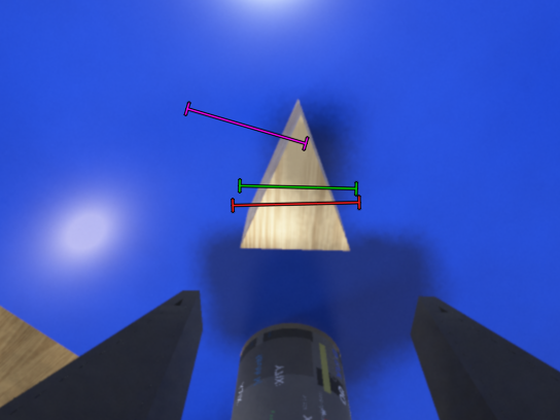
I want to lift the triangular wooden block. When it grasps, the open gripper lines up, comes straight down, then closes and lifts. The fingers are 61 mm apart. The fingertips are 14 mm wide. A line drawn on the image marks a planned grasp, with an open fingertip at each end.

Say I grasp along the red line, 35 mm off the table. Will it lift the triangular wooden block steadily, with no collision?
Yes.
